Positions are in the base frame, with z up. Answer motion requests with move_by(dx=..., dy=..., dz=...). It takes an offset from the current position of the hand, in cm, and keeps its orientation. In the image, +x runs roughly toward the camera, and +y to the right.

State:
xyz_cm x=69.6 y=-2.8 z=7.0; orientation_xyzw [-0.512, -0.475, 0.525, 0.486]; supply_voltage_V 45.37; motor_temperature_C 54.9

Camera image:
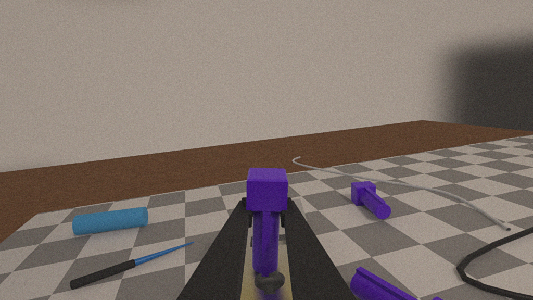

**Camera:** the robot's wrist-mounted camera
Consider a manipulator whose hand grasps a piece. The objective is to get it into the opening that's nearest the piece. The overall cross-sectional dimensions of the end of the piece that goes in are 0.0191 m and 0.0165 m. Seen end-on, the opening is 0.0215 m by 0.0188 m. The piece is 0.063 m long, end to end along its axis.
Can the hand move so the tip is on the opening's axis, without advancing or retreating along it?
move_by(dx=1.2, dy=0.3, dz=0.0)

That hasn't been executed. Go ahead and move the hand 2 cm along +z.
move_by(dx=0.0, dy=0.0, dz=2.0)
